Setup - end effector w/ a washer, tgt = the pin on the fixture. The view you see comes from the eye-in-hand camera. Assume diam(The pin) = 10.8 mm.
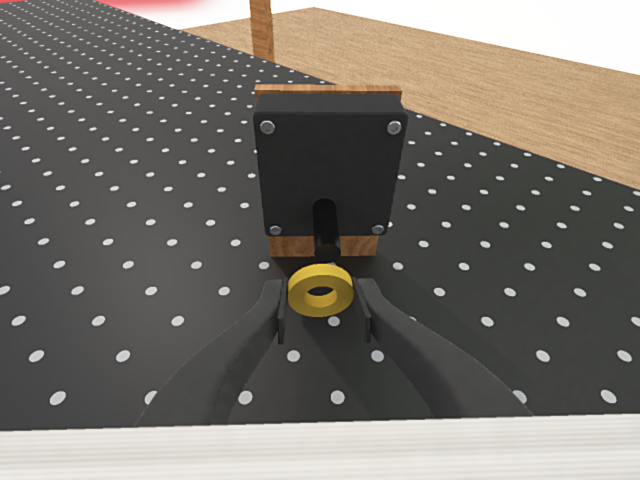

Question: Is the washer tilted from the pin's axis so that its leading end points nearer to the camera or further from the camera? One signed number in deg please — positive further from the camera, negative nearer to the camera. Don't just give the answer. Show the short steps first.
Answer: If it were straight, the washer would be seen about 49° from end-on
It's seen about 50° from end-on
Its back end leans 50 - 49 = 1° further from the camera, so its leading end points nearer to the camera
=> -1
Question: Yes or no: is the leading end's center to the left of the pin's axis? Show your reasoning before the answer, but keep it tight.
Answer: Leading end at (319, 285), pin at (327, 253)
Gap along the axis ≈ 15.7 mm
Pushed straight on, it lands at (318, 256)
Its miss has a component of 9.2 px to the left
Scale that way ≈ 2.5 px/mm
Offset = 9.2 / 2.5 = 3.7 mm
=> Yes
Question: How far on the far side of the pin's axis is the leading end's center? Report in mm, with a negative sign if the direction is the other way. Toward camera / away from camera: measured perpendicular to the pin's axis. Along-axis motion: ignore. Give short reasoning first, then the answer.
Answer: Leading end at (319, 285), pin at (327, 253)
Gap along the axis ≈ 15.7 mm
Pushed straight on, it lands at (318, 256)
Its miss has a component of 1.8 px further from the camera
Scale that way ≈ 1.8 px/mm
Offset = 1.8 / 1.8 = 1.0 mm
=> 1.0
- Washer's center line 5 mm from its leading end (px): (320, 296)
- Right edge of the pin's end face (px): (341, 252)
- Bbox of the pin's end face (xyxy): [314, 243, 341, 263]
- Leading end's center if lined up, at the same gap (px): (329, 283)
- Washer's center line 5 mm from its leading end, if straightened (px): (320, 296)
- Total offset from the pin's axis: 3.8 mm
